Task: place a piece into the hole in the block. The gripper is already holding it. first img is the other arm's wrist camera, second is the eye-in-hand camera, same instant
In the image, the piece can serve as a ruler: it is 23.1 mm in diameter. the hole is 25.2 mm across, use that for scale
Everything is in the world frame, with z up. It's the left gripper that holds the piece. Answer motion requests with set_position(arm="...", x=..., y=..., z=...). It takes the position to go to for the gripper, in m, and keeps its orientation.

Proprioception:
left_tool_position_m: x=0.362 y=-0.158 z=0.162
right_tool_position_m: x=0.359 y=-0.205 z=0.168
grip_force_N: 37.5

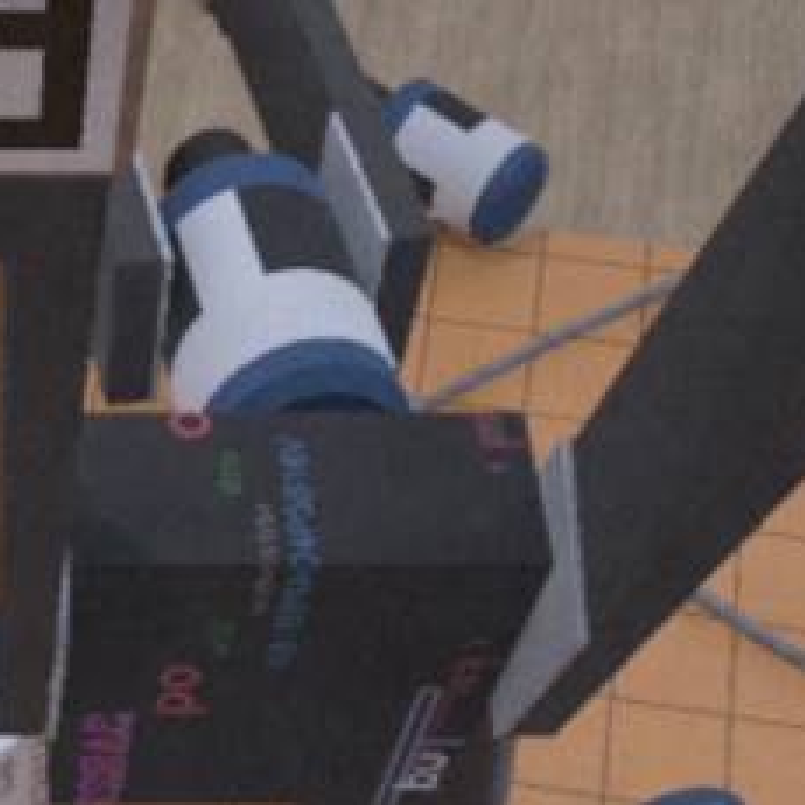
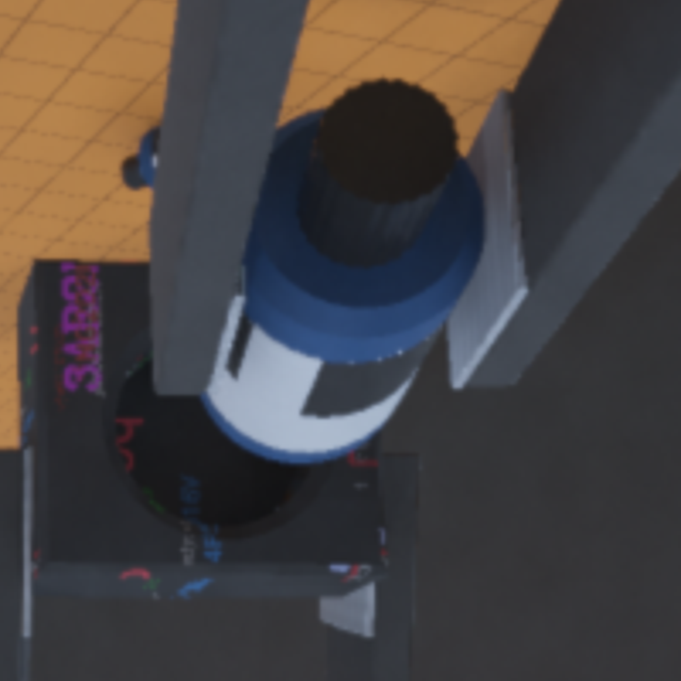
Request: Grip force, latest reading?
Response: 37.5 N
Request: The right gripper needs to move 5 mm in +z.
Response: set_position(arm="right", x=0.359, y=-0.205, z=0.173)
